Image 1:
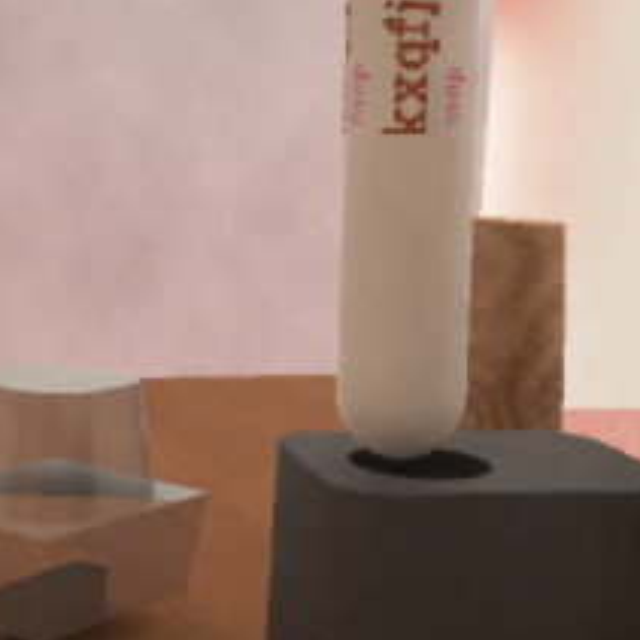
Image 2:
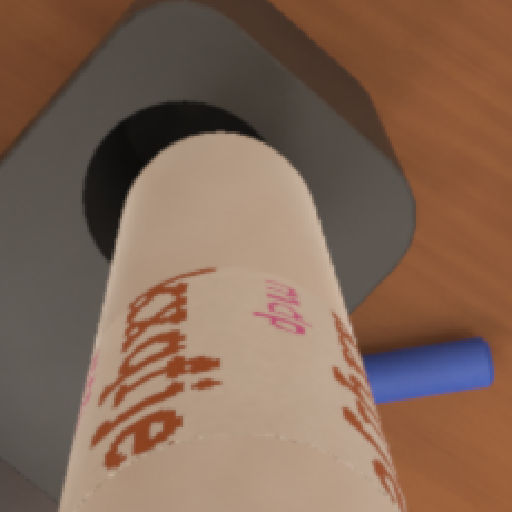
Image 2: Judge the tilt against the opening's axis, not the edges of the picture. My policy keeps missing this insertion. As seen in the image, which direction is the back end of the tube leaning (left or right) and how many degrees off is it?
Right, 2 degrees
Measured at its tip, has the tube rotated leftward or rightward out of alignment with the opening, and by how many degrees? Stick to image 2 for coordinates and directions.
Leftward, 2°
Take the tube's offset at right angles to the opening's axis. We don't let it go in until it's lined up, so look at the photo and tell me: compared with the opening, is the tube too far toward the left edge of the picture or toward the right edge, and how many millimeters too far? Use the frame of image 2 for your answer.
Toward the right edge, 4.0 mm
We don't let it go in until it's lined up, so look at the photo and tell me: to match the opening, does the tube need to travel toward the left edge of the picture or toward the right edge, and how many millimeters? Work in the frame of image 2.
Toward the left edge, 4.0 mm
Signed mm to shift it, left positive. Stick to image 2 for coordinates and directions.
4.0 mm
